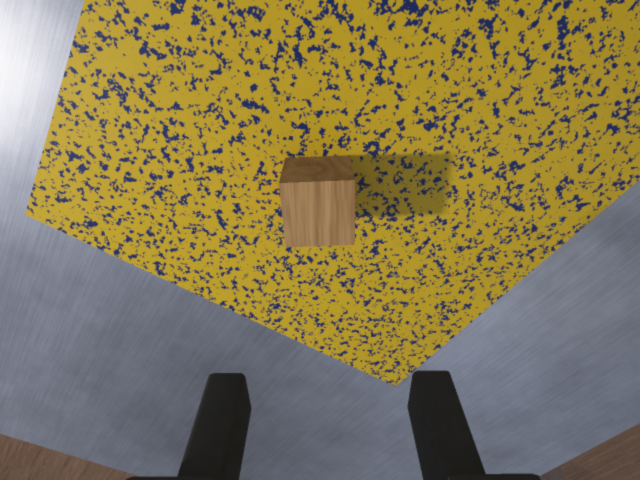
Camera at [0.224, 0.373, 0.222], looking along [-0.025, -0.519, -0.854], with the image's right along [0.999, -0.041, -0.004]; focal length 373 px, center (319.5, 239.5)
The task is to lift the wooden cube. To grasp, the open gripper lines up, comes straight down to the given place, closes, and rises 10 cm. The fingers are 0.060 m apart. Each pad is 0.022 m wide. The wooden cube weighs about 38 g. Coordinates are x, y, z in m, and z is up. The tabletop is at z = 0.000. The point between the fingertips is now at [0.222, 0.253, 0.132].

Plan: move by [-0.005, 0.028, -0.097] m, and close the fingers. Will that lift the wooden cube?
Yes

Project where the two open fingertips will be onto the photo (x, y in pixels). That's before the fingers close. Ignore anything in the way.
[262, 209] and [370, 207]

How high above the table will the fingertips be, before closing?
0.035 m

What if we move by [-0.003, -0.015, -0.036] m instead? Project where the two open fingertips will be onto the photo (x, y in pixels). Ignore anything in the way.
[260, 346] and [385, 345]

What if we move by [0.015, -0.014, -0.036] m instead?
[297, 343] and [424, 341]

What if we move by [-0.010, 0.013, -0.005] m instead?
[218, 357] and [381, 355]

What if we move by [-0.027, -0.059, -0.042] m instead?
[229, 395] and [337, 393]

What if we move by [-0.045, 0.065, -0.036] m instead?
[120, 197] and [282, 193]

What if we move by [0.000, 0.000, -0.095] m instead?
[275, 252] and [377, 250]

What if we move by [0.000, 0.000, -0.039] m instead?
[262, 318] and [392, 316]
